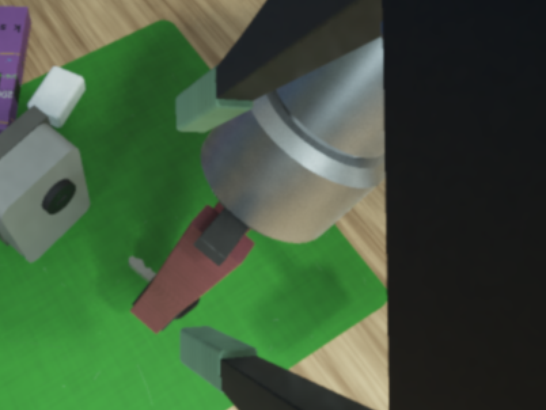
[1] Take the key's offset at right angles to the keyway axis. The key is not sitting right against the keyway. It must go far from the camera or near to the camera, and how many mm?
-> Near to the camera, by 8.2 mm.

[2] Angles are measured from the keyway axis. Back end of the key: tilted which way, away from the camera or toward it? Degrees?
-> Toward the camera, 10°
